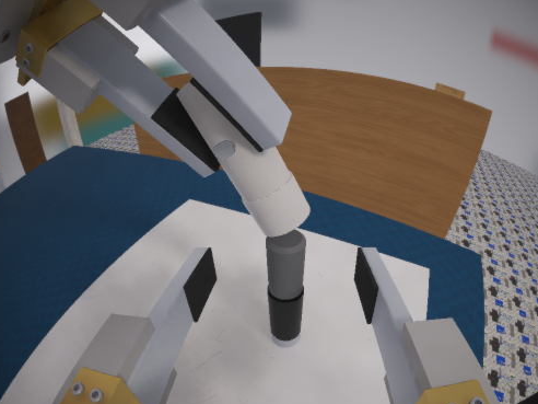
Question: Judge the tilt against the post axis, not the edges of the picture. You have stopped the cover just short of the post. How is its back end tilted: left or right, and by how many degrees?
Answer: Left, 28°

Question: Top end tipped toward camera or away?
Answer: away

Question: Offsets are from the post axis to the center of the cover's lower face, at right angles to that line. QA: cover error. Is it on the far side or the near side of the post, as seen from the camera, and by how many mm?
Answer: Far side, 5 mm

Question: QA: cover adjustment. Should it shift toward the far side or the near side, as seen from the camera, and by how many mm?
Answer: Near side, 5 mm
